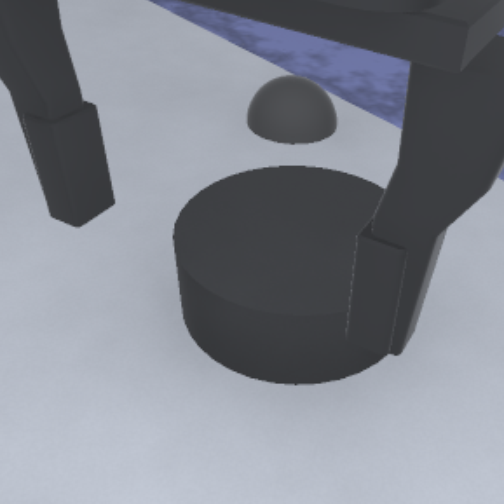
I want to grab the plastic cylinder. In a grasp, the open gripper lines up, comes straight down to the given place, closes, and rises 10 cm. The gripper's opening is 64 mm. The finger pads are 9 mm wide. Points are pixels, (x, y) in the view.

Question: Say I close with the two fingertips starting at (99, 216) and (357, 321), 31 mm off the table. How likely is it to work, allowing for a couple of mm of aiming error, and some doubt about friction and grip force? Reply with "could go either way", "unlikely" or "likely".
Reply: unlikely
